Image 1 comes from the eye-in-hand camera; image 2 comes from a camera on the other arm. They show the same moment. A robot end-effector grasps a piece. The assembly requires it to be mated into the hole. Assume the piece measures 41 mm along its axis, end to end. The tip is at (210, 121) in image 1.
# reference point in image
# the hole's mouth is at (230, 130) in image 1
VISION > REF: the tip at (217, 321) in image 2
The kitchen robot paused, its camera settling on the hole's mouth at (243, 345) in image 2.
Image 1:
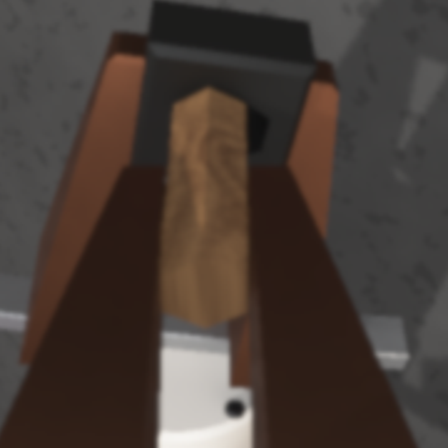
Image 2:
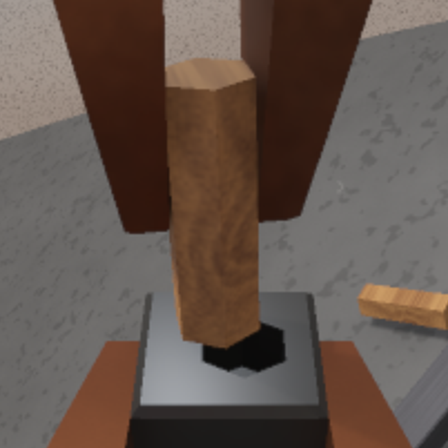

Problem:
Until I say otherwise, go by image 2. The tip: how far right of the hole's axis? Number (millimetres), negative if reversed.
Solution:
-4
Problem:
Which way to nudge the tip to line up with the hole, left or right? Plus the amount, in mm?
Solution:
Right, 4 mm
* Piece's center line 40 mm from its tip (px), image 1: (204, 289)
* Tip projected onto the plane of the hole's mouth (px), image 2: (217, 332)
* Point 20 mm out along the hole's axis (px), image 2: (245, 239)
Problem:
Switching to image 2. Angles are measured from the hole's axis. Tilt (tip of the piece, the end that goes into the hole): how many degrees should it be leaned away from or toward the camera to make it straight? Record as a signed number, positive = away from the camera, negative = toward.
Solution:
3°
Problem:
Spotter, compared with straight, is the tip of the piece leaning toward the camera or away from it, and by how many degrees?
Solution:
Toward the camera, 3°
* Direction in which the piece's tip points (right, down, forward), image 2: [0.03, 0.80, 0.60]
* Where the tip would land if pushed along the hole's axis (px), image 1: (210, 113)
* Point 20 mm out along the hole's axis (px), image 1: (232, 209)
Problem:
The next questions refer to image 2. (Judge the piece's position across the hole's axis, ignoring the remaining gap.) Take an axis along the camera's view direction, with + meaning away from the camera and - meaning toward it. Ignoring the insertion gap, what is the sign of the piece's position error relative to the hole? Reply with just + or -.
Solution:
+
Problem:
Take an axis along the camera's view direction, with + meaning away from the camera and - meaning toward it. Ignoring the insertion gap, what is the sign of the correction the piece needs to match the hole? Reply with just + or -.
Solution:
-
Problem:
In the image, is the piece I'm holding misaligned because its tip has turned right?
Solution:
Yes
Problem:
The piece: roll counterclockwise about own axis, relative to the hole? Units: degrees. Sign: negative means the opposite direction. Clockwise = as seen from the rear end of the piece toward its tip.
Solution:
12
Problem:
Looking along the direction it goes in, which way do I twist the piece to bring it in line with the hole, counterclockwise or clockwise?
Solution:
Twist it 12° clockwise.
